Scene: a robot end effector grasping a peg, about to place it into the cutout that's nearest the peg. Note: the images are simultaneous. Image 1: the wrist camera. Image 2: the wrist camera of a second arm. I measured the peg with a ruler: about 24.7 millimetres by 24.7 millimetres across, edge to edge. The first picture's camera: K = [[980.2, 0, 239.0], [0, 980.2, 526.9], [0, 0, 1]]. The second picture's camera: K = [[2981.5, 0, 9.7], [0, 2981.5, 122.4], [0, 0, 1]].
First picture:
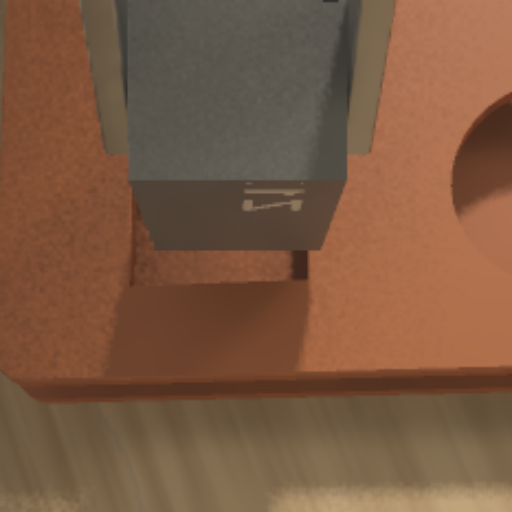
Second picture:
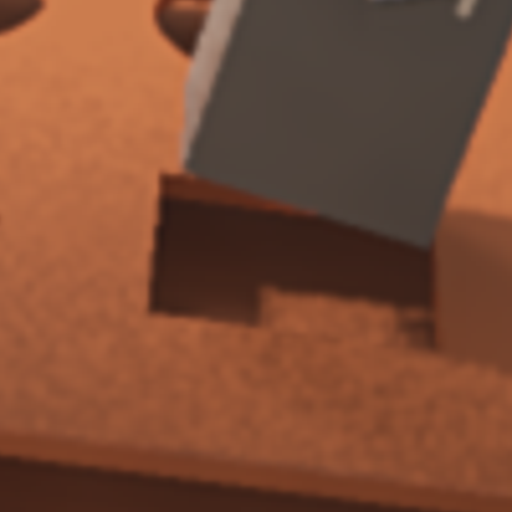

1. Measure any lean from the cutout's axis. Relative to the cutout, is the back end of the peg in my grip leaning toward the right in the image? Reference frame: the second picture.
Yes

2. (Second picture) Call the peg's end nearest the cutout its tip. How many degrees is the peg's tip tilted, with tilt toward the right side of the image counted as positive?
-11°

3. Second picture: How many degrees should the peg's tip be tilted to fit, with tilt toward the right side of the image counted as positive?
11°

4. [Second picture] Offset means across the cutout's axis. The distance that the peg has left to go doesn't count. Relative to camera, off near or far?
Far

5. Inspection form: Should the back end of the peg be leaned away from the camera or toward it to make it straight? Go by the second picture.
The back end should be leaned 8° toward the camera.

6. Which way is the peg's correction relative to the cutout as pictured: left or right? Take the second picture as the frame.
Right

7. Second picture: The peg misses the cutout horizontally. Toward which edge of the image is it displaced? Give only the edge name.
left
